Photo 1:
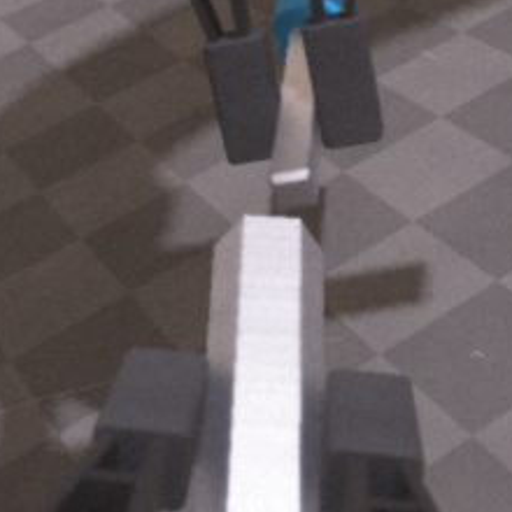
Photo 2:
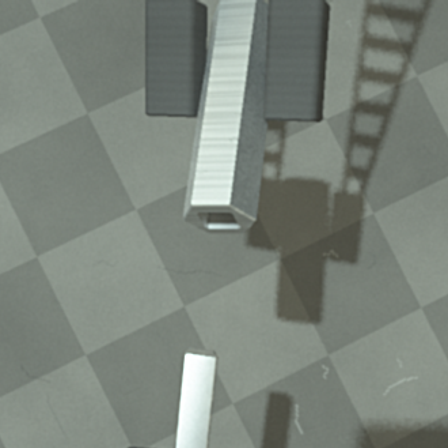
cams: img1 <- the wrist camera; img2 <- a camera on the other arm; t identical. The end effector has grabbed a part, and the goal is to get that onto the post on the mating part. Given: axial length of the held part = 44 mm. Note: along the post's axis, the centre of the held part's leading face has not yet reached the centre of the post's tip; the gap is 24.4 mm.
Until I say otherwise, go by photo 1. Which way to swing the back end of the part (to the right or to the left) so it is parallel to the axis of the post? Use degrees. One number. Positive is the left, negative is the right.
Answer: 4

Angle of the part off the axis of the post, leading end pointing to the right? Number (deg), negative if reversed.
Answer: -4

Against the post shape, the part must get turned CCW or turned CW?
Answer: CCW

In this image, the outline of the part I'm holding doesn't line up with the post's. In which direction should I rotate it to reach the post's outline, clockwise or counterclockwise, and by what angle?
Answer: Counterclockwise, 17°.

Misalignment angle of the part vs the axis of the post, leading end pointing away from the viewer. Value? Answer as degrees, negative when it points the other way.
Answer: -17

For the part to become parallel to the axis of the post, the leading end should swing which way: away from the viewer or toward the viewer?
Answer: away

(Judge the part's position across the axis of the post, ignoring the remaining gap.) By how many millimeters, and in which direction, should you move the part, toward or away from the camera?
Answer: 5.3 mm away from the camera

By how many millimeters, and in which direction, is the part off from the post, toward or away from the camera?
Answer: 5.3 mm toward the camera
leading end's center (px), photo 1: (269, 247)
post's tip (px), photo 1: (292, 193)
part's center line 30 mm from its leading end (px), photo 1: (262, 448)
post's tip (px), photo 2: (201, 349)
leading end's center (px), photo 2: (218, 220)
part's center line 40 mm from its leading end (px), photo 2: (243, 36)
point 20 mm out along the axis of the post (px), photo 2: (212, 246)
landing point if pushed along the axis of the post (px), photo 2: (204, 352)
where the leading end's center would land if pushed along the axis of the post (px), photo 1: (280, 160)

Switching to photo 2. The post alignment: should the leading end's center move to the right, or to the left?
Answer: left

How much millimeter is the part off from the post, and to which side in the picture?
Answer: 0.6 mm to the right
